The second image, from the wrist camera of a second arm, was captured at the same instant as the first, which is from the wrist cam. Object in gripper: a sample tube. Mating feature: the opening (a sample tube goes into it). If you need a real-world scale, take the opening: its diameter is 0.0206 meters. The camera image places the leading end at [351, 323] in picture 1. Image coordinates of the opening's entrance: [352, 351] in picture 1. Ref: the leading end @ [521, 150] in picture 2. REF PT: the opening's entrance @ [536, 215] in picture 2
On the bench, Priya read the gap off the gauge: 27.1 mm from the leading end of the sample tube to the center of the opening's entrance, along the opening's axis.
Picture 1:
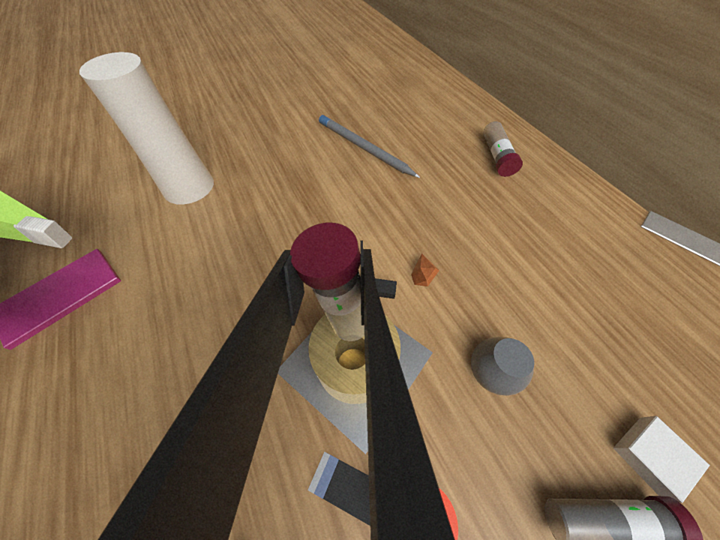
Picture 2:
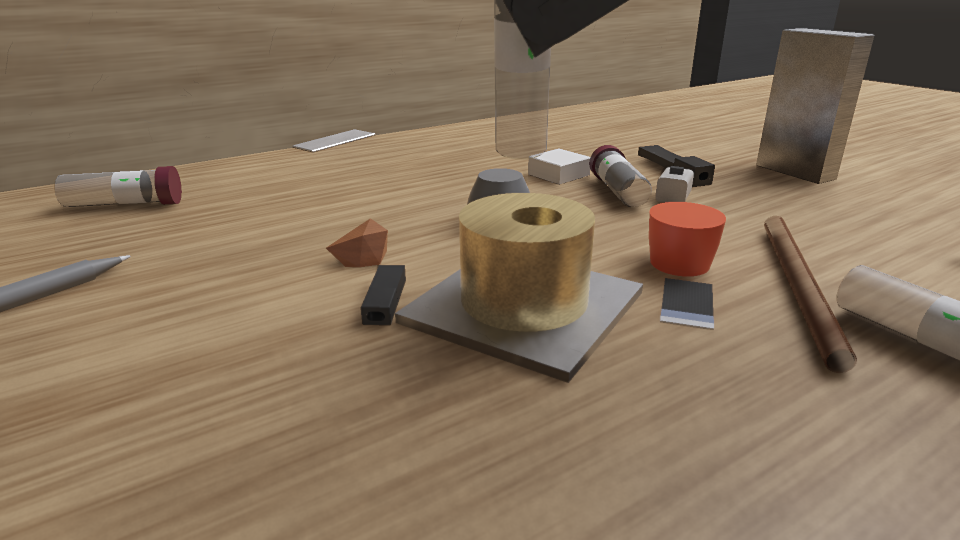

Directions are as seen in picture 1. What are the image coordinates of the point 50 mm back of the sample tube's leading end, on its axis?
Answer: [332, 272]

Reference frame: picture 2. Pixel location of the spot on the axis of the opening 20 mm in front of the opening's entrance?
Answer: [538, 167]

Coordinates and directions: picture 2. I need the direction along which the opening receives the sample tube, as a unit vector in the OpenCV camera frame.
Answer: [0.01, 0.90, 0.44]

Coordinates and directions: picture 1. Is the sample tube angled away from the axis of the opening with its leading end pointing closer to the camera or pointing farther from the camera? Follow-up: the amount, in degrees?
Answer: closer, 2.3 deg

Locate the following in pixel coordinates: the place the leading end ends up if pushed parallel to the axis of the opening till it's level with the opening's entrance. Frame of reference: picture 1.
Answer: [353, 340]

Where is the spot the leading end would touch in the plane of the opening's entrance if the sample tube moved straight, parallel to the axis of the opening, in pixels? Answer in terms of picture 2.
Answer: [519, 216]

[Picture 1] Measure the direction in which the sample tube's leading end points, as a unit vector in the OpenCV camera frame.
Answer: [0.12, 0.54, 0.83]

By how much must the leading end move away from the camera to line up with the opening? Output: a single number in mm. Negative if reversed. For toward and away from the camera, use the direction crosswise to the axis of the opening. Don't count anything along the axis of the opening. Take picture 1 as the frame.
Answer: -7

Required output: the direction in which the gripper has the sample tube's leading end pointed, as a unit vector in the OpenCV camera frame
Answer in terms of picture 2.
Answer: [0.02, 0.83, 0.55]

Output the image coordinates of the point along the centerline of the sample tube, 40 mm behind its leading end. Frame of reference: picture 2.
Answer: [522, 42]

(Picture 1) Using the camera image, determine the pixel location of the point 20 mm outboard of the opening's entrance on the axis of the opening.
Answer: [351, 340]
